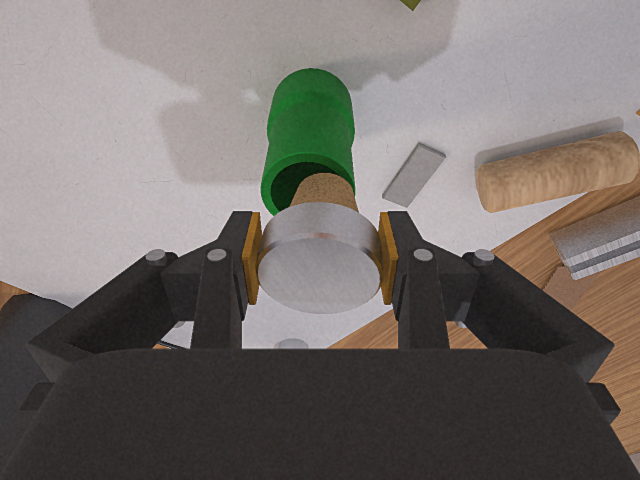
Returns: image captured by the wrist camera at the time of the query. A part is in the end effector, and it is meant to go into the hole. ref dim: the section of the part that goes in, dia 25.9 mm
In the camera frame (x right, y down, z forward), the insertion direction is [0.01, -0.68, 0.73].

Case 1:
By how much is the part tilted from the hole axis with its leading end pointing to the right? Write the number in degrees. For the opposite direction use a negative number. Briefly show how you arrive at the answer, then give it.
Leading end at (325, 196)
30 mm back along its center line: (319, 261)
If it were straight, that would be at (325, 257)
The difference has a component of 5.6 px to the left
At about 3.42 px/mm, that's 5.6 / 3.42 = 1.6 mm
Its tail end leans asin(1.6 / 30) = 3° that way, so its leading end points to the right
=> 3
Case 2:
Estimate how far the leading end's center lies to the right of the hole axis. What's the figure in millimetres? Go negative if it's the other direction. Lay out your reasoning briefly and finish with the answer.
Leading end at (325, 196), hole at (308, 194)
Gap along the axis ≈ 0.9 mm
Pushed straight in, it lands at (325, 194)
Its miss has a component of 17.2 px to the right
Scale that way ≈ 2.87 px/mm
Offset = 17.2 / 2.87 = 6.0 mm
=> 6.0
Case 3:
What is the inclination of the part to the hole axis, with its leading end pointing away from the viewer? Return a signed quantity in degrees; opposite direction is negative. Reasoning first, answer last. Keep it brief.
Leading end at (325, 196)
30 mm back along its center line: (319, 261)
If it were straight, that would be at (325, 257)
The difference has a component of 4.1 px away from the viewer
At about 2.39 px/mm, that's 4.1 / 2.39 = 1.7 mm
Its tail end leans asin(1.7 / 30) = 3° that way, so its leading end points toward the viewer
=> -3
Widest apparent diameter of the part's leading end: 57 px
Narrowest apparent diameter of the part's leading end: 44 px
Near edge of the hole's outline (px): (308, 161)
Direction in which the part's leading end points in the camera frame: [0.06, -0.72, 0.69]
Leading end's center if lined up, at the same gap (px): (308, 195)
